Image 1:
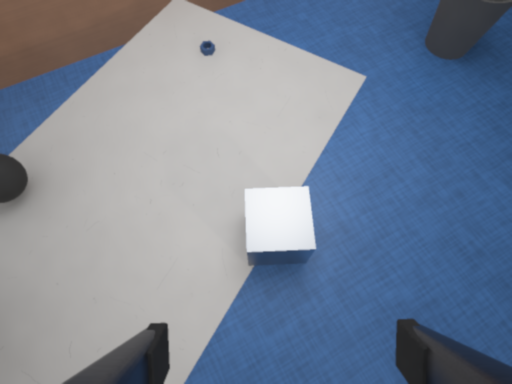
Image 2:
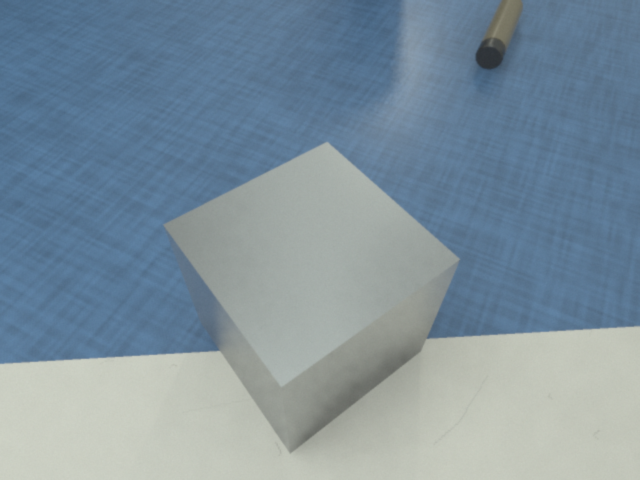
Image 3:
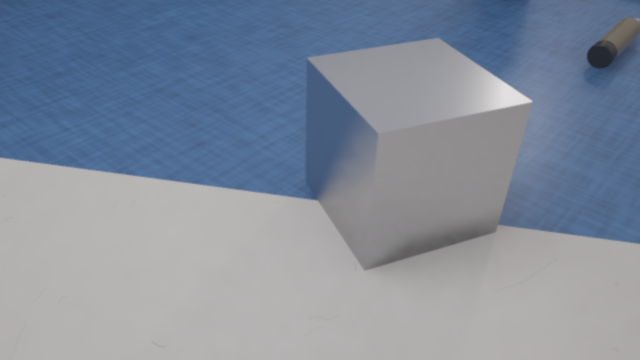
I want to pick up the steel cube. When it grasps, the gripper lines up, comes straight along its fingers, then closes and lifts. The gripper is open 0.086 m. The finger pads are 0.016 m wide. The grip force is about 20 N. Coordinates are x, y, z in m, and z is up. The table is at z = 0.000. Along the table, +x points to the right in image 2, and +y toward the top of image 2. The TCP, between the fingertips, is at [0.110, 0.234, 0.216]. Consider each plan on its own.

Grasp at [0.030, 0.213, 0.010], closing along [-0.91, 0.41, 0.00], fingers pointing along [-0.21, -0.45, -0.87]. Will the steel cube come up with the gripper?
No

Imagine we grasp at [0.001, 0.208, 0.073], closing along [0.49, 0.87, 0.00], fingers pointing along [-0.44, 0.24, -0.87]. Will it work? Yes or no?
No
